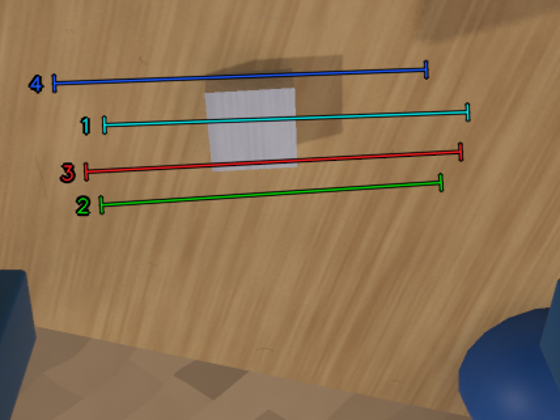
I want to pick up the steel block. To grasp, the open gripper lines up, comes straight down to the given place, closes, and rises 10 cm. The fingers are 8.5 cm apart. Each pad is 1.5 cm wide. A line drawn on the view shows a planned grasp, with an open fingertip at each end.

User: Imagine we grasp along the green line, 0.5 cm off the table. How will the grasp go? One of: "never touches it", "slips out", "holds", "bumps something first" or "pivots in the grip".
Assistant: never touches it
